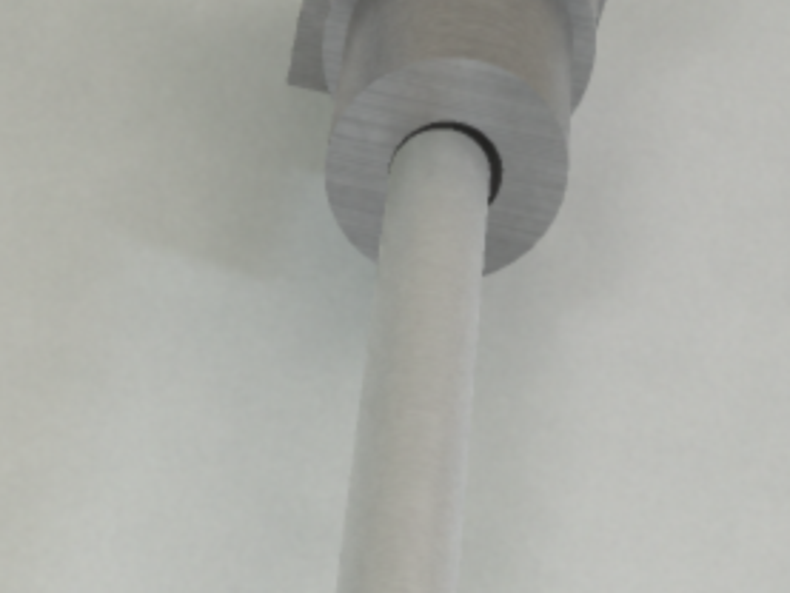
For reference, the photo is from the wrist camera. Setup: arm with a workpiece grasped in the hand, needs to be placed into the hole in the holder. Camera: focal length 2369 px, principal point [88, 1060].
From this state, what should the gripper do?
It's lined up and straight, so guide it straight in.
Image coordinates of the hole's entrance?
[445, 174]
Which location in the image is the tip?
[439, 176]
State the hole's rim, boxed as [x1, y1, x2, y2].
[388, 121, 502, 225]
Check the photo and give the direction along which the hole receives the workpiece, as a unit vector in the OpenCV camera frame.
[0.15, -0.76, 0.63]
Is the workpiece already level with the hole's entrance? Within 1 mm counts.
yes
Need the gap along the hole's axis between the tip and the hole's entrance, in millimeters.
0.2 mm
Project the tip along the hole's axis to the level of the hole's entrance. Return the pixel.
[439, 175]
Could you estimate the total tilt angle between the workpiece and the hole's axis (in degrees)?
0°
